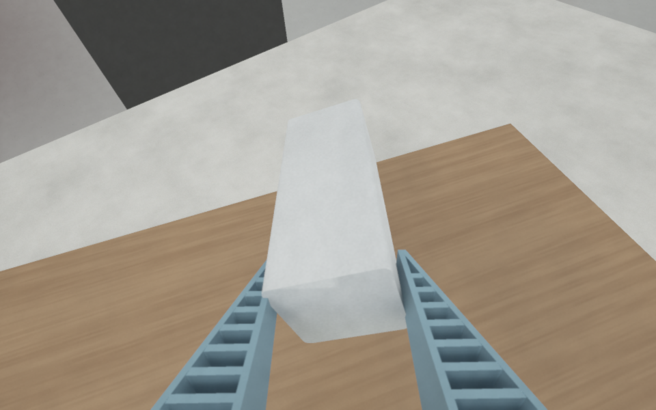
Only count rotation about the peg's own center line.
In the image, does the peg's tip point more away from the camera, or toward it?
Away
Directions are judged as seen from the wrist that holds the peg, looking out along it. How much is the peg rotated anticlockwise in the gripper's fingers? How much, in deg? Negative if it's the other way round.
+16
